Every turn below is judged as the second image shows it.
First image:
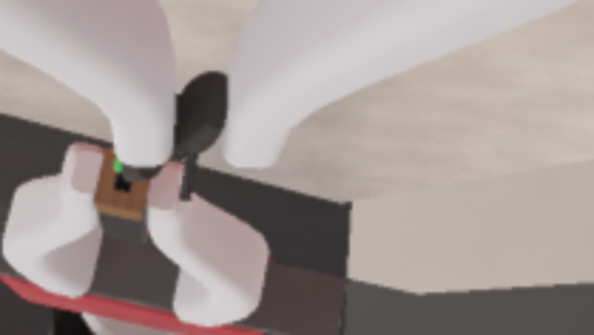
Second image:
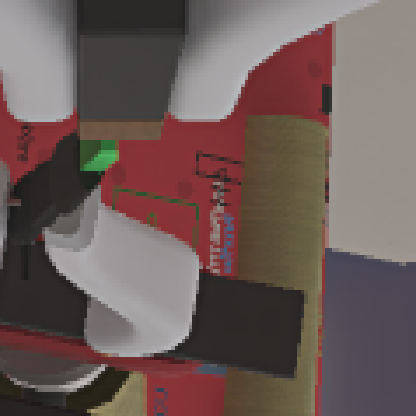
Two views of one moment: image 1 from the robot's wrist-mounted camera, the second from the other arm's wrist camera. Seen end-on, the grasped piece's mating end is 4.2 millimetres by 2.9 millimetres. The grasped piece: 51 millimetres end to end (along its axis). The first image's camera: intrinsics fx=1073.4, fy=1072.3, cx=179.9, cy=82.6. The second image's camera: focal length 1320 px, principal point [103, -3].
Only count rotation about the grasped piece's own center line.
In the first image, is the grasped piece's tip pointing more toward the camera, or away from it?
away
